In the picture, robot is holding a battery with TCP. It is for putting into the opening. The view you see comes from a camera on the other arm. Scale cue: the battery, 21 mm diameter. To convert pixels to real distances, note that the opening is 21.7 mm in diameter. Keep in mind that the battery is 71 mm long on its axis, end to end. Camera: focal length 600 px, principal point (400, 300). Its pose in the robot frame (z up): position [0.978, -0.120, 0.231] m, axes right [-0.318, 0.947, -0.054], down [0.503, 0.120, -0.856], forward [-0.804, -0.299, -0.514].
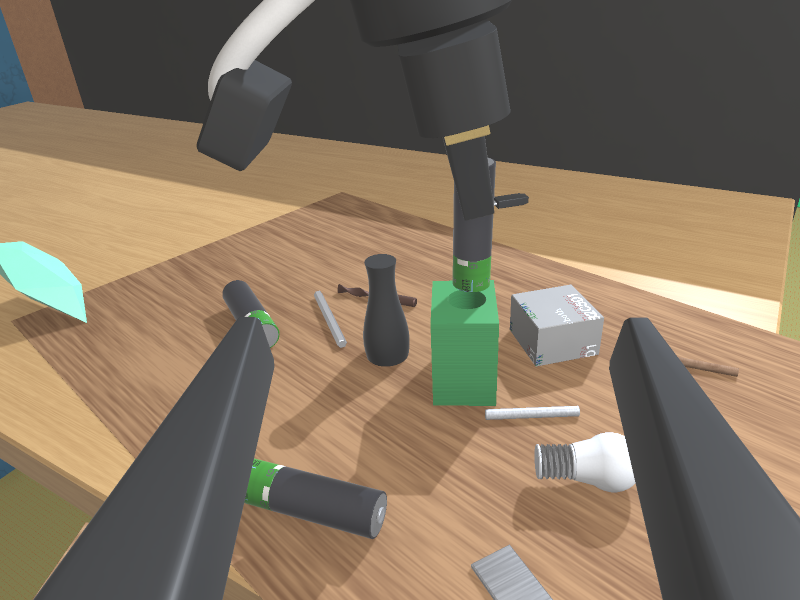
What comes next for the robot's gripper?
Move the battery 2.4 mm to the left and 5.1 mm toward the viewer. Then guide it straight in.
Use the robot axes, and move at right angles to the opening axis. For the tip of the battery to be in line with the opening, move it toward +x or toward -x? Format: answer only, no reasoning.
+x
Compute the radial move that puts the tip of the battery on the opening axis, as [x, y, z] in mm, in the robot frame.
[5.5, -1.2, 0.0]
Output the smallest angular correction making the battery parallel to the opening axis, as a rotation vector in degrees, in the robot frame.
[1, 2, 0]
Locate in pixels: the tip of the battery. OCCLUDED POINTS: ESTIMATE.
(471, 283)
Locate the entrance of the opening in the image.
(466, 299)
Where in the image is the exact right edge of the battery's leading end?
(490, 284)
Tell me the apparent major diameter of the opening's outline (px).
39 px
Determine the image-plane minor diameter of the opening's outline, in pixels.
20 px
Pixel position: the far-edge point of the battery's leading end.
(471, 275)
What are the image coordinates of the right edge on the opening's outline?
(486, 299)
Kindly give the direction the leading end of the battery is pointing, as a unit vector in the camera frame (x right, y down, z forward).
[0.03, 0.87, 0.50]
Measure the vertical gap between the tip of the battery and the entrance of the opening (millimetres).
7.0 mm
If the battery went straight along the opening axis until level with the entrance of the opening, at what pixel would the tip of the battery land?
(471, 294)
